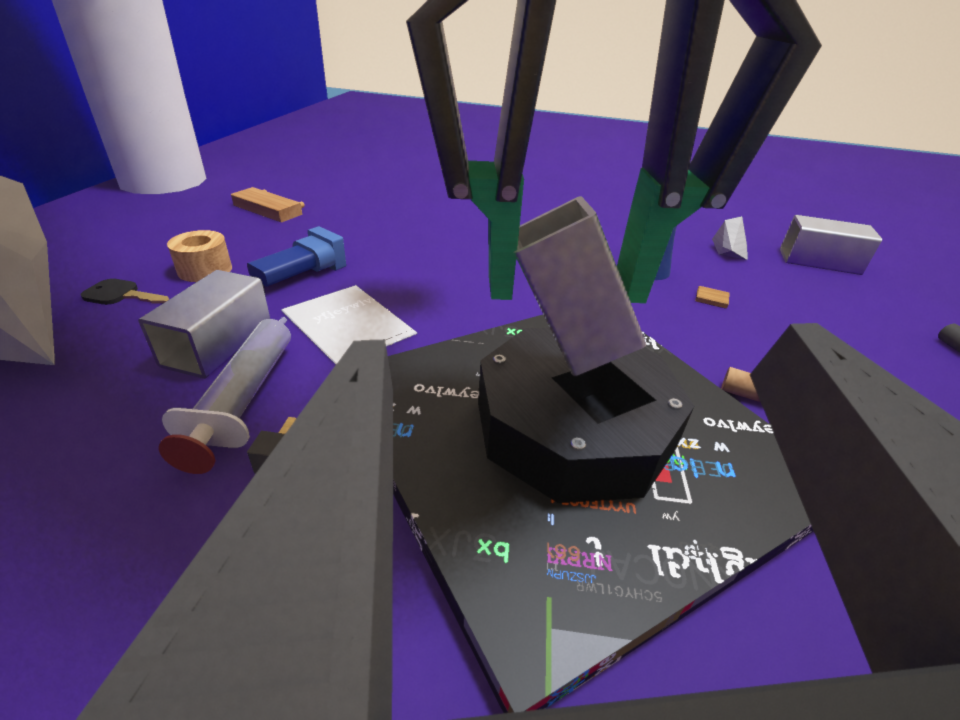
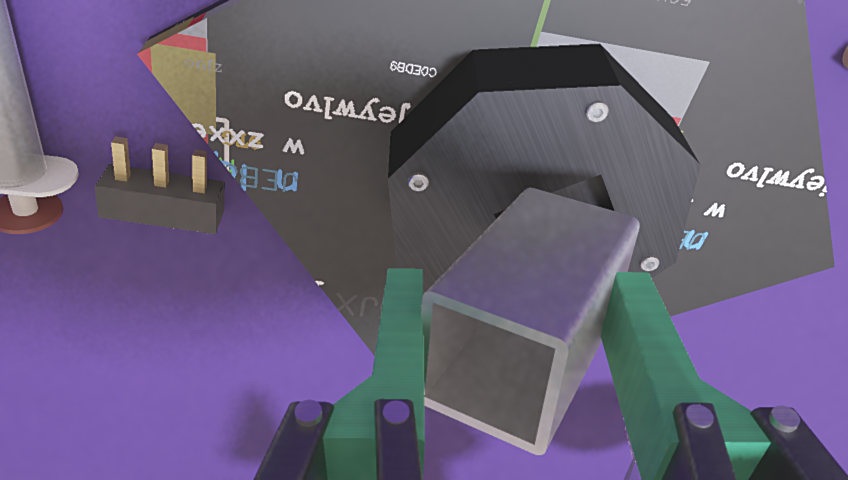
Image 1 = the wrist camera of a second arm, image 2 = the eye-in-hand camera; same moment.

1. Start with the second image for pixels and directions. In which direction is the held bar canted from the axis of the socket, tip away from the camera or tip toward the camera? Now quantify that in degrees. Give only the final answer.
away, 19°
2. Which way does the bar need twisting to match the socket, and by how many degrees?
Counterclockwise, 27°
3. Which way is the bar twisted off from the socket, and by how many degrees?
Clockwise, 27°
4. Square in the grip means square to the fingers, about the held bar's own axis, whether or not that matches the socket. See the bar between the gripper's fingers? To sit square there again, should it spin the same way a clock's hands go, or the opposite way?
It should spin the opposite way to a clock's hands, by 2°.
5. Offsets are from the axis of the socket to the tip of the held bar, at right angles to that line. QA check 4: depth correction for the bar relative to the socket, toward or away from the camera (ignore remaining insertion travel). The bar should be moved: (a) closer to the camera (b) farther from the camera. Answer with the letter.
b
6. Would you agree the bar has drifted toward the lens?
Yes
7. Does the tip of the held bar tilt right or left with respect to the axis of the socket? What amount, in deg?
right, 24°
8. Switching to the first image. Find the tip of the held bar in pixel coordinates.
[601, 343]
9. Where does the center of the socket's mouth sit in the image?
[602, 388]
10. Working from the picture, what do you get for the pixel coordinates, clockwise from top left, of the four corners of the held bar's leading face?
[561, 341], [626, 313], [647, 345], [572, 377]
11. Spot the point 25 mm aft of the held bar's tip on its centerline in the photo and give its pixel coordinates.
[578, 291]
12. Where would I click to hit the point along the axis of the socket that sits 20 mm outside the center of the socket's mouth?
[613, 349]
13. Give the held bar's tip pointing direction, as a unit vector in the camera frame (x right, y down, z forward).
[0.45, 0.78, 0.44]
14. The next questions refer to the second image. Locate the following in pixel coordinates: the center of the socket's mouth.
[563, 234]
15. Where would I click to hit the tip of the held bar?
[570, 252]
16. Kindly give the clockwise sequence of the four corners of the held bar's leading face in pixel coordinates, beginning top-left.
[524, 185], [641, 219], [615, 318], [509, 281]
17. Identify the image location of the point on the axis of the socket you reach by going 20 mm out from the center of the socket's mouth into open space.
[576, 282]
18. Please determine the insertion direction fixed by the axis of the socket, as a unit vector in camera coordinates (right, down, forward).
[0.00, -0.64, 0.77]
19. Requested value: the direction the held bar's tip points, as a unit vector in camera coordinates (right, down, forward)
[0.48, -0.43, 0.76]
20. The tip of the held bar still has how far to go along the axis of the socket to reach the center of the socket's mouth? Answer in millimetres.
17 mm
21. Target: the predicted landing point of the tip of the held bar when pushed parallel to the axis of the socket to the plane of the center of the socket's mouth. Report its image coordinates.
[559, 212]
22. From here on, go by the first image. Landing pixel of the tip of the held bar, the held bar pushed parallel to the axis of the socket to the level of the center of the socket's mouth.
[593, 376]
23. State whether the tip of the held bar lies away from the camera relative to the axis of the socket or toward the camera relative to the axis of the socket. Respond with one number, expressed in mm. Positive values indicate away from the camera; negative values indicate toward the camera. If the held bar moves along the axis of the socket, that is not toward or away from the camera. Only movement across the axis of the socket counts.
6
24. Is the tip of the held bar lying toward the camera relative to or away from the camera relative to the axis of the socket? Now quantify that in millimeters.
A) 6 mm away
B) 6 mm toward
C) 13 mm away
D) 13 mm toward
A
